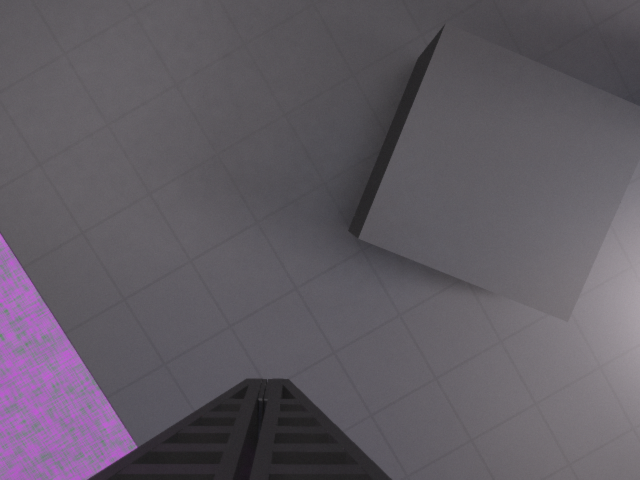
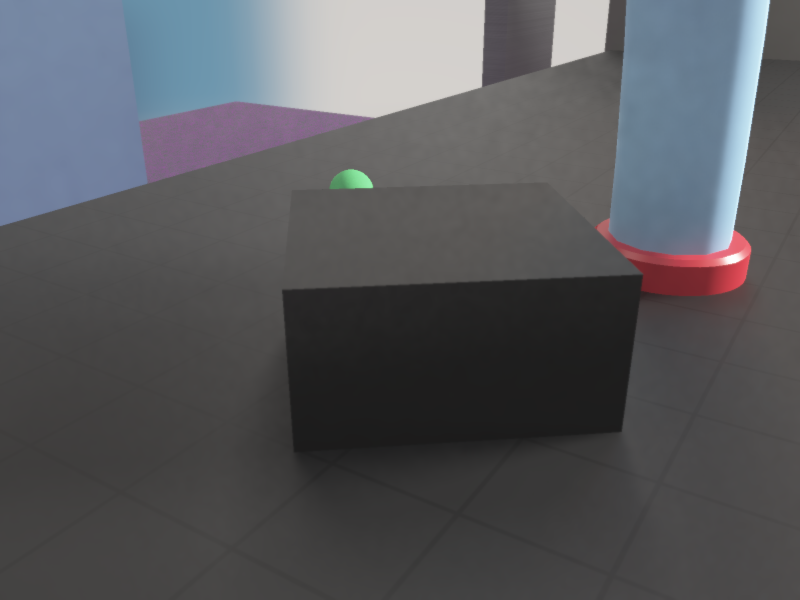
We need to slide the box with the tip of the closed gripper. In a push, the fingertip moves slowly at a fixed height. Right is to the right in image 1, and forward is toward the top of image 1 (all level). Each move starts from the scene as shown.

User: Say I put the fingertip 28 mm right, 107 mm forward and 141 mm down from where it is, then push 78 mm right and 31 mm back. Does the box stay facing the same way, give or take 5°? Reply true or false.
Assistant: true

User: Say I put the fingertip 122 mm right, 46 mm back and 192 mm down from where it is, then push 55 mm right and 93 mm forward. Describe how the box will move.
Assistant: It slides, and turns counterclockwise by about 40° (seen from above).

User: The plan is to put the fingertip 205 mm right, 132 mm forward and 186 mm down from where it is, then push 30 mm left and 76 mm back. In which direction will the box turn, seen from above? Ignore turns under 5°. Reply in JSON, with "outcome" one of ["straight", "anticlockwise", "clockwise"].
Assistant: {"outcome": "clockwise"}

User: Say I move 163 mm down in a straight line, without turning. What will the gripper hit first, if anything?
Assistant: Nothing

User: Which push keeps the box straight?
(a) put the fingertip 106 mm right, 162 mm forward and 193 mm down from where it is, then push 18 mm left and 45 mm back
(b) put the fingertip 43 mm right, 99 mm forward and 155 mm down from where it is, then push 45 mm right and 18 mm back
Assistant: (b)

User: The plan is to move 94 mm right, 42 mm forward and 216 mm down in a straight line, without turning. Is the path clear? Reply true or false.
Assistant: false
